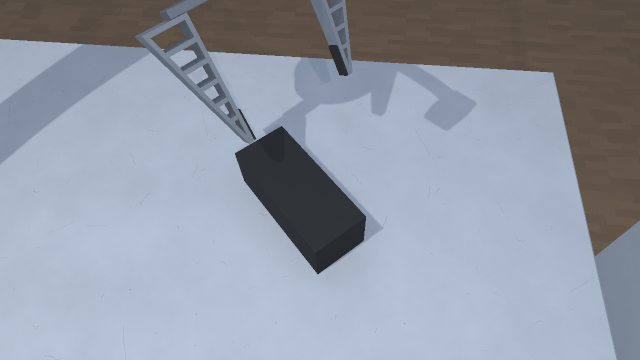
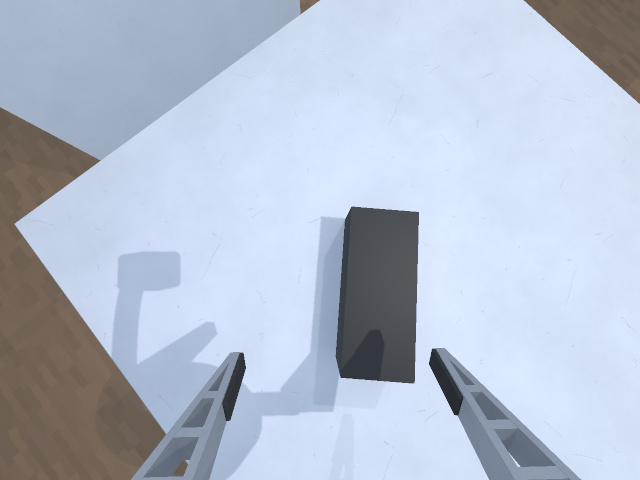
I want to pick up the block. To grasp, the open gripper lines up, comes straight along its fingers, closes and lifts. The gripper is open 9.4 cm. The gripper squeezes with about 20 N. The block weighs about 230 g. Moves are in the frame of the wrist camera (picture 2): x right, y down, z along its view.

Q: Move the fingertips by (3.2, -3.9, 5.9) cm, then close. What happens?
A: It's held firmly, and lifts cleanly.
